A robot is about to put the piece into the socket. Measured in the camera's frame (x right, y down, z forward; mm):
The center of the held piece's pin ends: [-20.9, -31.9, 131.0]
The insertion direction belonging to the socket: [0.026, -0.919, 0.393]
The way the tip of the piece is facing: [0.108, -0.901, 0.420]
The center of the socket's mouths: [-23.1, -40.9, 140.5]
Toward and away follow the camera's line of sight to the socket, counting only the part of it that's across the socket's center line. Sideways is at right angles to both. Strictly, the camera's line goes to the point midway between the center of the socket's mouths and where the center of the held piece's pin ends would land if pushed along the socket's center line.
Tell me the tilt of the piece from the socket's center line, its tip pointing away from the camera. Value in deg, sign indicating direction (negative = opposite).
1
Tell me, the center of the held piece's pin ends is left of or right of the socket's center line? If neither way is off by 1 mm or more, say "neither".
Right
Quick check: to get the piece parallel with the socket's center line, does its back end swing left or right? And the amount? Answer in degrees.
Right, 5°
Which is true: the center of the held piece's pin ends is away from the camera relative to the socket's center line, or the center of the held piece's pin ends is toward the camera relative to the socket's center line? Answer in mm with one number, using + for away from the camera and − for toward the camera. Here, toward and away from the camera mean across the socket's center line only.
-5.6
